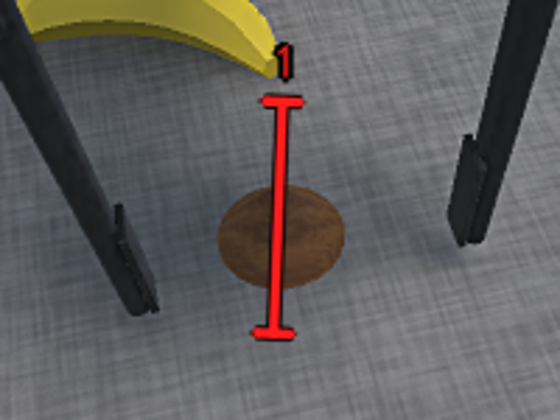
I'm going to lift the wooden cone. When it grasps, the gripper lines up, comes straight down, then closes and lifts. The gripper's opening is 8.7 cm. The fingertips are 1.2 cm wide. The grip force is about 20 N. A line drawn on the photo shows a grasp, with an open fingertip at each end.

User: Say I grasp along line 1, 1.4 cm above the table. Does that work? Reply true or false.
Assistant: false
